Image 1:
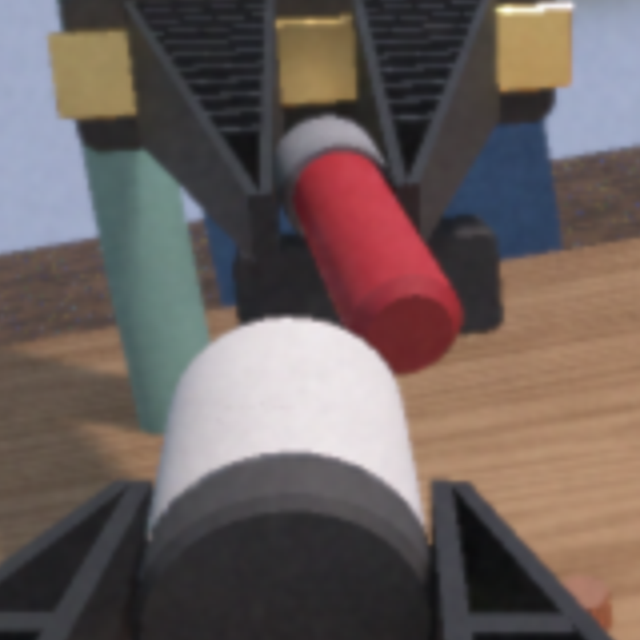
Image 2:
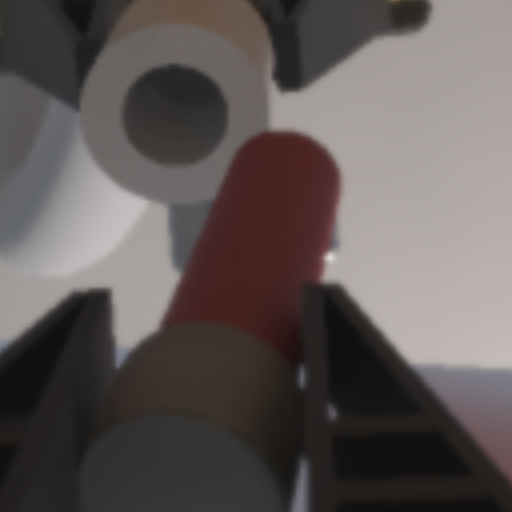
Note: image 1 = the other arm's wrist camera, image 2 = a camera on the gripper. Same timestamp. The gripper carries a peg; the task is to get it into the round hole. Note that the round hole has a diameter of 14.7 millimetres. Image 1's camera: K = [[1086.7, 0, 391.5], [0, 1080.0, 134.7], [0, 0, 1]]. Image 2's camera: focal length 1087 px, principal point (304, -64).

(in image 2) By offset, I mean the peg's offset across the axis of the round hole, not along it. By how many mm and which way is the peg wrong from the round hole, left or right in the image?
15.7 mm right
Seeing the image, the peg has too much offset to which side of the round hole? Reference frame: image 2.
The right
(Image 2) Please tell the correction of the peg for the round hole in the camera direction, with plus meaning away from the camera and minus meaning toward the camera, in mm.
-1.2 mm
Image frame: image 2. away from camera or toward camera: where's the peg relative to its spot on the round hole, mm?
away from camera, 1.2 mm
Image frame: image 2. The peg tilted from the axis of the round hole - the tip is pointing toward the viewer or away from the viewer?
Toward
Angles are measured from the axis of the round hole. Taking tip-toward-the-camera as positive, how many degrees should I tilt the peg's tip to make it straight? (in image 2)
-6 degrees
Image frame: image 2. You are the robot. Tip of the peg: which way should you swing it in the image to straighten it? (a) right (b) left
b
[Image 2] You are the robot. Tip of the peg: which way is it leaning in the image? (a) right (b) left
a
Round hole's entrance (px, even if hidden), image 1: (287, 423)
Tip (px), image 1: (410, 333)
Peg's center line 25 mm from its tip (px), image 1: (363, 243)
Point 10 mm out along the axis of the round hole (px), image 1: (286, 378)
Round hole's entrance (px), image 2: (175, 116)
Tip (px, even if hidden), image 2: (287, 174)
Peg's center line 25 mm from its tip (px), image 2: (249, 290)
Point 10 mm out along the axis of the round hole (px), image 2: (166, 144)
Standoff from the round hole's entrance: 1.16 cm
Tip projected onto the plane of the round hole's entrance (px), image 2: (287, 139)
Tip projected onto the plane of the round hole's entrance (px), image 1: (421, 381)
